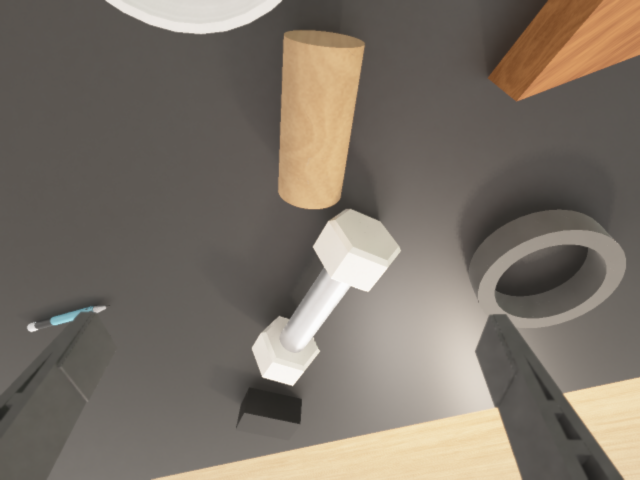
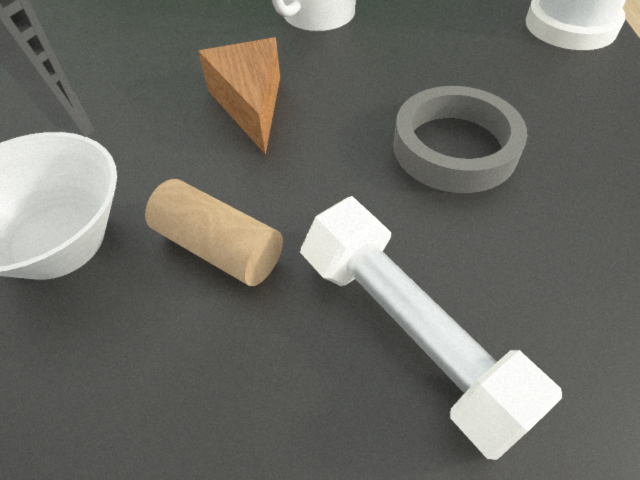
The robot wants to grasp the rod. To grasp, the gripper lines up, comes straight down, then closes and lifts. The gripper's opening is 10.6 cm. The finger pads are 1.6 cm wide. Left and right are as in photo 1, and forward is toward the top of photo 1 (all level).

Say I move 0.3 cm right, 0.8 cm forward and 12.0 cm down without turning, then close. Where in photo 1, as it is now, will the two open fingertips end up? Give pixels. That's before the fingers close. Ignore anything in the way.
(216, 138) and (418, 136)

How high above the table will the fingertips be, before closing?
3.6 cm

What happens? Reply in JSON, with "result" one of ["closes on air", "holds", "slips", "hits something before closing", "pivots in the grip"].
{"result": "slips"}

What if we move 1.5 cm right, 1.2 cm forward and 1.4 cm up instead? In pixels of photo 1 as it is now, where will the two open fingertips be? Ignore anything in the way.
(122, 347) and (581, 351)

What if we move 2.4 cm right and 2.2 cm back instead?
(204, 375) and (538, 379)

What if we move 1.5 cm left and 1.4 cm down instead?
(82, 294) and (418, 295)

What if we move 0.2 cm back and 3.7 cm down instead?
(157, 254) and (446, 254)

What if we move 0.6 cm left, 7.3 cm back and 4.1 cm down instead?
(187, 356) and (401, 358)

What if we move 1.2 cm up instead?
(85, 368) and (496, 372)

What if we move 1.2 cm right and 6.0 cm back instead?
(192, 429) and (469, 433)
